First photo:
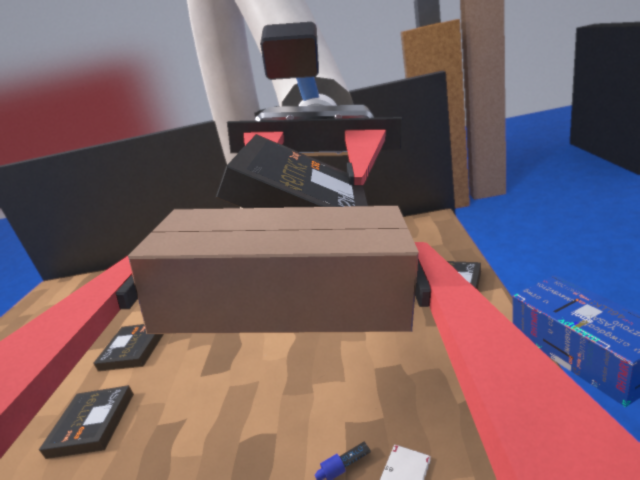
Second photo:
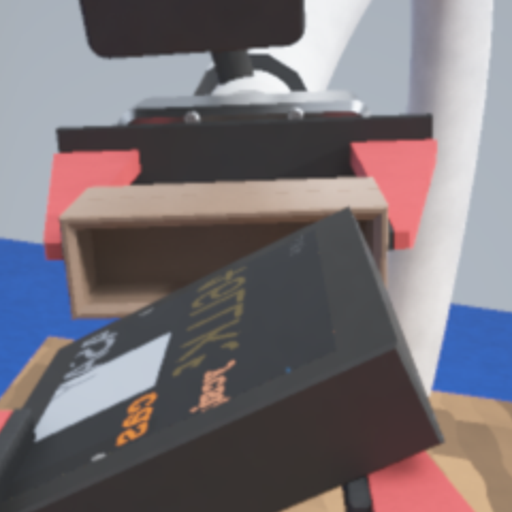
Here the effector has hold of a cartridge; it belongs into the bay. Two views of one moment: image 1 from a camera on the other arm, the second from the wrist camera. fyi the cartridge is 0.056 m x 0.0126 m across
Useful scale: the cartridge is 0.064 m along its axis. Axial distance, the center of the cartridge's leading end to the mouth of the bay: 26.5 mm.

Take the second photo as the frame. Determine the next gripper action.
Twist the cartridge 25 deg clockwise, as seen from its rear end. Then slide it straight in.
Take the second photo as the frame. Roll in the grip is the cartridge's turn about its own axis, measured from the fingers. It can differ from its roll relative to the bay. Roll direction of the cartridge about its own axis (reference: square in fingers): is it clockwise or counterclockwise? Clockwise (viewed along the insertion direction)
counterclockwise
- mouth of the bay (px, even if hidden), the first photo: (287,240)
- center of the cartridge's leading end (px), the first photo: (295,212)
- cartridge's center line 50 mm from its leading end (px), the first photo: (303,175)
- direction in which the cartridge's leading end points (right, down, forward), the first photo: [-0.02, 0.41, -0.91]
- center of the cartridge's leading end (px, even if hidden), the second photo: (216,310)
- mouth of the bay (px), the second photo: (225,265)
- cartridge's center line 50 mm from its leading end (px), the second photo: (190,442)
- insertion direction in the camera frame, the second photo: [0.02, -0.41, 0.91]
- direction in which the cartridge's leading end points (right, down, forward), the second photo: [0.02, -0.41, 0.91]
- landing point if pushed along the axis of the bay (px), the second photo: (224,268)
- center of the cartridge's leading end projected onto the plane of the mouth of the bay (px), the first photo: (288,242)
